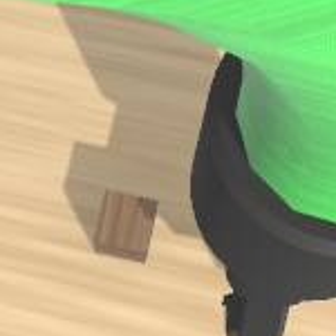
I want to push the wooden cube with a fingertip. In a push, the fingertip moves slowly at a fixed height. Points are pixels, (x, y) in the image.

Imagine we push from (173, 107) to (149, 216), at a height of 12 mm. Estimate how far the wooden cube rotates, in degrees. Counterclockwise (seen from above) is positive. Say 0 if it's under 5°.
-18

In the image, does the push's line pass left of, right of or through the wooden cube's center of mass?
Right of it

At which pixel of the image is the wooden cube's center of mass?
(125, 227)

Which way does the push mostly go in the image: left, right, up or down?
down
